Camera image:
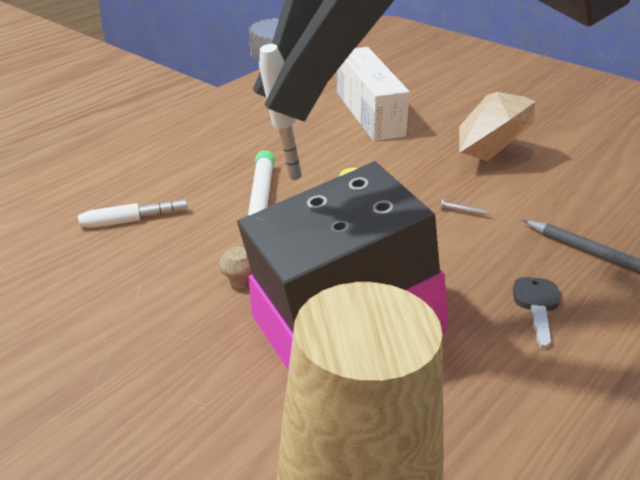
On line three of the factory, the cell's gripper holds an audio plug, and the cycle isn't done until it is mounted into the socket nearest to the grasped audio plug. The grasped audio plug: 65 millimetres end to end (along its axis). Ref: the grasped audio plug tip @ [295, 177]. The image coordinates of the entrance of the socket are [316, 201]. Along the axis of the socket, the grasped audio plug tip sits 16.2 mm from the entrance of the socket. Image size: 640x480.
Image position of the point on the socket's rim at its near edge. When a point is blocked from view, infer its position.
[317, 205]

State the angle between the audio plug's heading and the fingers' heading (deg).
39°

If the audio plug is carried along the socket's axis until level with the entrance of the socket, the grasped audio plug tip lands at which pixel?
[301, 205]

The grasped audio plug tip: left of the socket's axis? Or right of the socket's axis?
Left

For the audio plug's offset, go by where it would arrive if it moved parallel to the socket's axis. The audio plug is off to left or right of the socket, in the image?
Left

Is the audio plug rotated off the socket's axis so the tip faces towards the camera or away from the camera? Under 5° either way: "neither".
neither

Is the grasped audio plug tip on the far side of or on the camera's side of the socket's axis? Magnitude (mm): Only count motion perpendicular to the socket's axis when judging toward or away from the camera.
0 mm
